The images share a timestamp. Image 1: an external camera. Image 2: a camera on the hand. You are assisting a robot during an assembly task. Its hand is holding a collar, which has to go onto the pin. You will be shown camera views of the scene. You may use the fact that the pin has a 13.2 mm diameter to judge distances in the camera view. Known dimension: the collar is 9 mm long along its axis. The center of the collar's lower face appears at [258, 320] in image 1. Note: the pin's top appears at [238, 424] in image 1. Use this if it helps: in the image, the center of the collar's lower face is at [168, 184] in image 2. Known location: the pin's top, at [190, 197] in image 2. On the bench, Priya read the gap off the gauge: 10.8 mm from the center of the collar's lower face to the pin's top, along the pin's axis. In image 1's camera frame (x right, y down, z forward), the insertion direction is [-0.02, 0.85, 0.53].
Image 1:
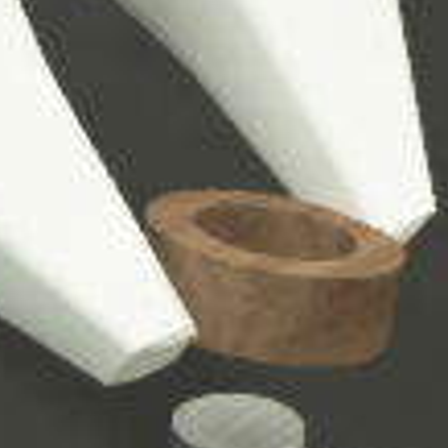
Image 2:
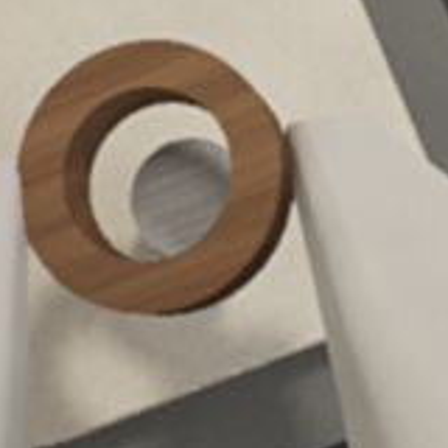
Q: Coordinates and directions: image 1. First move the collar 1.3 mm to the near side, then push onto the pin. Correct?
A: Not yet. Swing the collar's rear end 6° left and 8° to the near side, pivoting on its leading end. Then make that move, and guide it straight on.
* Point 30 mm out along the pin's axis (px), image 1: [262, 141]
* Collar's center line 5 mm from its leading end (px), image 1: [267, 272]
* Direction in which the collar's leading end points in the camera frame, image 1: [-0.14, 0.90, 0.41]
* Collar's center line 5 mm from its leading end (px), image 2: [156, 177]
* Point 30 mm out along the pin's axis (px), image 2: [171, 144]
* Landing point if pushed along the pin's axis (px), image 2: [175, 200]
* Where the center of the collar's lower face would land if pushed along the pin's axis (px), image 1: [249, 419]
